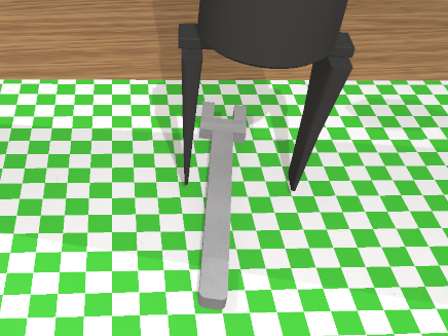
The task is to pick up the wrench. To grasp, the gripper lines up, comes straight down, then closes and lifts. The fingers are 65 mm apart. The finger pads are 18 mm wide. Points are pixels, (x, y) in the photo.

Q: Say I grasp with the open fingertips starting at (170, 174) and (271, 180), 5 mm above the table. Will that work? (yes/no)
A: yes
